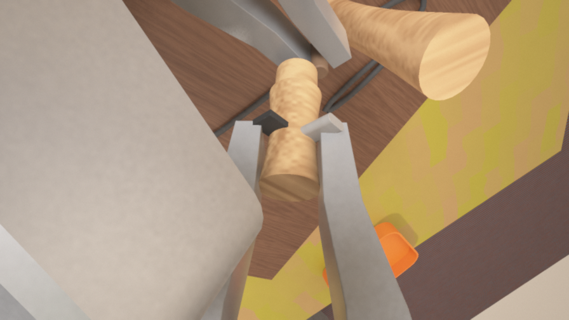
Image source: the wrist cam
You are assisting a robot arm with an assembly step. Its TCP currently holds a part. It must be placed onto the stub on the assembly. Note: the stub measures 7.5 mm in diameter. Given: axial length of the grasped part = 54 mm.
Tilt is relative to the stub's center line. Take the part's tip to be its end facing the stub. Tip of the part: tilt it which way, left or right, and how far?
2° to the left

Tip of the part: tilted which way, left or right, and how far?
2° to the right

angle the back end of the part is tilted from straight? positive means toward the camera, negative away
-5°

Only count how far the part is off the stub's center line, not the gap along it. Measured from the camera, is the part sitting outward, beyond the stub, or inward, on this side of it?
Inward

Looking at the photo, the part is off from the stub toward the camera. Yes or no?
Yes

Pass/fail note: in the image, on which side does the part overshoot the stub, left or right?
Left

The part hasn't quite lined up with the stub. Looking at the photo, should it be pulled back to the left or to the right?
It should be pulled back to the right.
